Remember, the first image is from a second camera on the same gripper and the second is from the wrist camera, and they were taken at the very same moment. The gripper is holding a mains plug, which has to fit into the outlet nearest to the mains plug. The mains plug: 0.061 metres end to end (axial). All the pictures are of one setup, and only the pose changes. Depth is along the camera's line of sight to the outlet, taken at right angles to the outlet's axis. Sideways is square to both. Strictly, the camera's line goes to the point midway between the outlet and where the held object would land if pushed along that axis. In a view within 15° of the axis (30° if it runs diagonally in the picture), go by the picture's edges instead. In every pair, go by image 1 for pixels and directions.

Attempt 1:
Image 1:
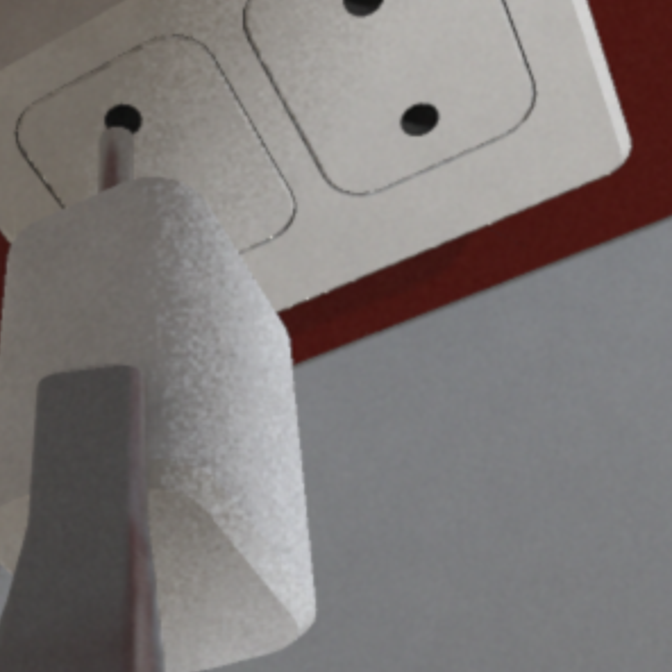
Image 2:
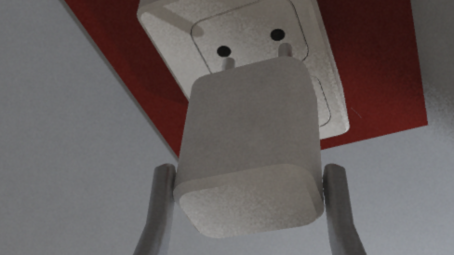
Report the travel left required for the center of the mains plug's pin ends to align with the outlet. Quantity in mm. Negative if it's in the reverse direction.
-0.9

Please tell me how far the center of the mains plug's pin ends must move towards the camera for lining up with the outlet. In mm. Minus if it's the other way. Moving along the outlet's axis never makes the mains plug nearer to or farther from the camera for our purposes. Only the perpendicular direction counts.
-2.0

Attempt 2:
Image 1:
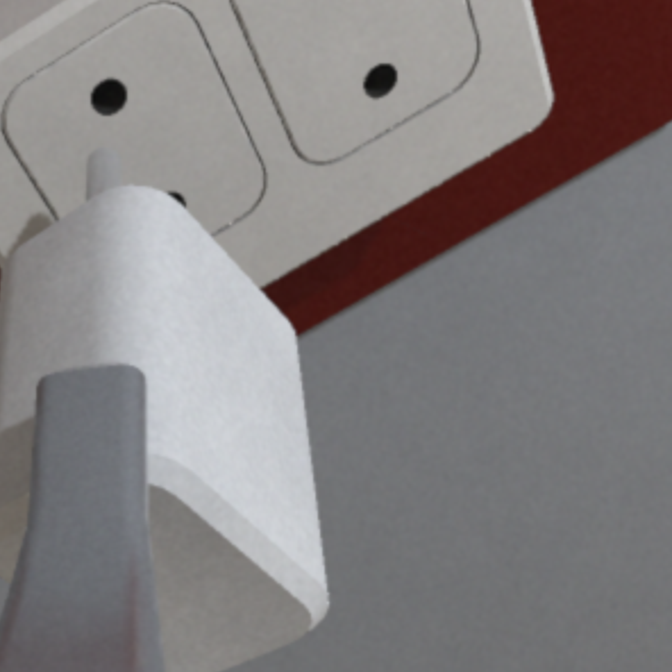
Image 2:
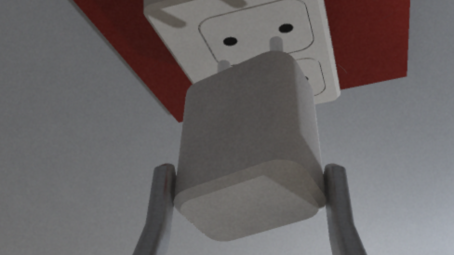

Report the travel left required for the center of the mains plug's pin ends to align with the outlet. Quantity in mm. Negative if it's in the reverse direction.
-2.4

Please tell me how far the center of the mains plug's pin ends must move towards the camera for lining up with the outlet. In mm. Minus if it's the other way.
+2.8

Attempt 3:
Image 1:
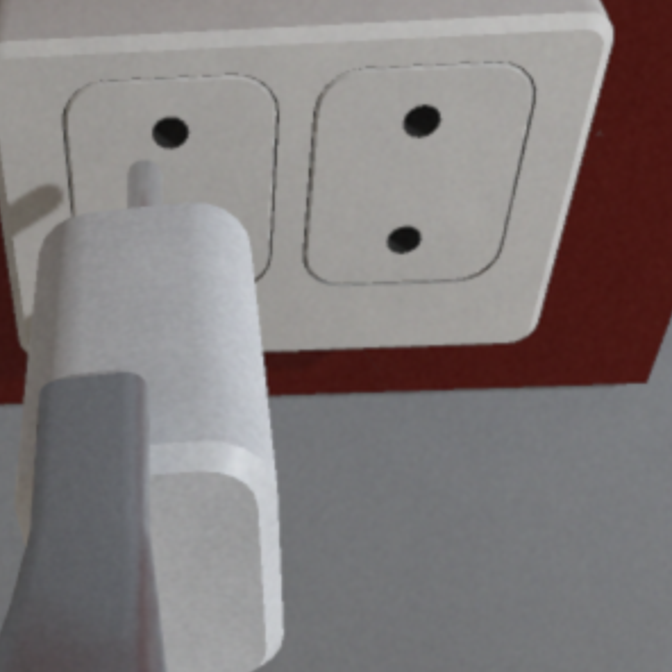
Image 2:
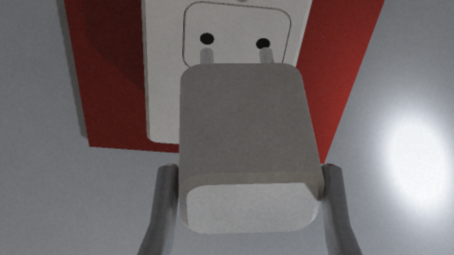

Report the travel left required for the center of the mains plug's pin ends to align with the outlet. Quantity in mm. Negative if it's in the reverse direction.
-2.8

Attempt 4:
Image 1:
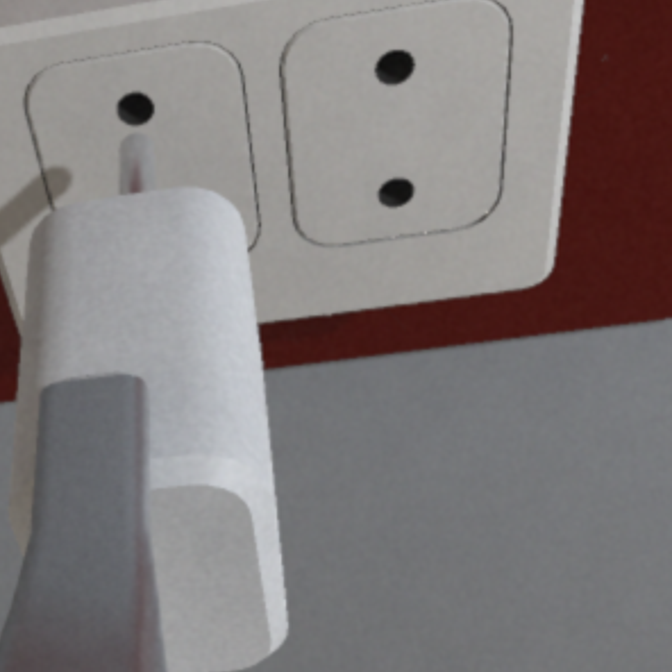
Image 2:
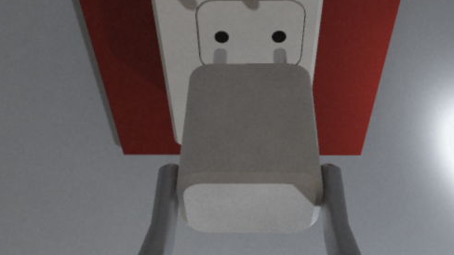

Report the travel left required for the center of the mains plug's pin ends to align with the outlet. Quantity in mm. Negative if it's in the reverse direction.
+0.2

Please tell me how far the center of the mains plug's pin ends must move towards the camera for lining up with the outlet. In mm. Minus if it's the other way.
0.0
